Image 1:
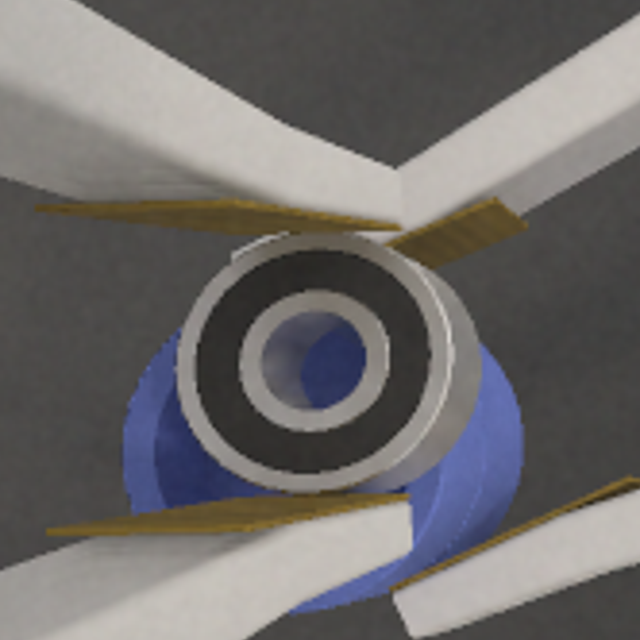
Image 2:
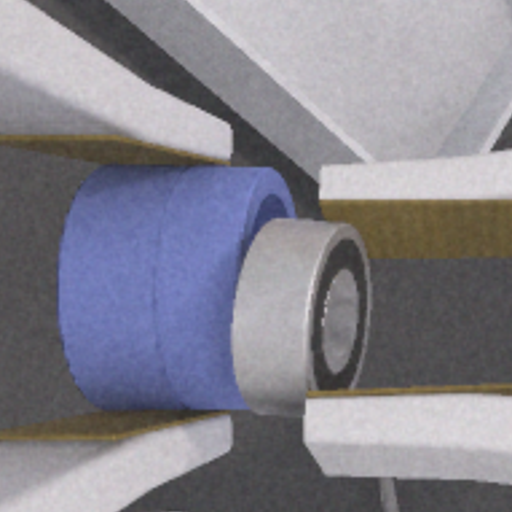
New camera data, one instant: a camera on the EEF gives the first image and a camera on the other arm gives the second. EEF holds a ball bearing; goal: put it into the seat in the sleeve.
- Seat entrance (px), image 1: (283, 451)
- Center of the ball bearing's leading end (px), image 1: (351, 372)
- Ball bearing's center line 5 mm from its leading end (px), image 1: (332, 366)
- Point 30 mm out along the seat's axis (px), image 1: (118, 459)
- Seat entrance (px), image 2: (273, 288)
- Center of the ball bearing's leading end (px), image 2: (274, 315)
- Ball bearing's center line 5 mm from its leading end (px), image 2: (308, 318)
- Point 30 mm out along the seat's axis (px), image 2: (467, 289)
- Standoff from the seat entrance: 3.2 mm
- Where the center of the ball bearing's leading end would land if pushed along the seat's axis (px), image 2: (251, 315)
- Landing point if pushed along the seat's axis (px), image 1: (364, 373)

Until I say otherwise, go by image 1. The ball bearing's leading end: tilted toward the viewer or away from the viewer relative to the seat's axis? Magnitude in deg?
4° away

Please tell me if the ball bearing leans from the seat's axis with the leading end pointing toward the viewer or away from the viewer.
Away

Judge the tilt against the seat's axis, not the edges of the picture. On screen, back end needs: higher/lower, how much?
Lower, 7°

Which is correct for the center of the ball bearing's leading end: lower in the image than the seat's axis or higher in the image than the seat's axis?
Higher

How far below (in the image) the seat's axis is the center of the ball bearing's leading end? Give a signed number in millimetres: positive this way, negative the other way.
-9.1

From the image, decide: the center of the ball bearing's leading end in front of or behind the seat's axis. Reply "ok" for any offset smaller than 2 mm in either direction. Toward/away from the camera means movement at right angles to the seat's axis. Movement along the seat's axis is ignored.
In front
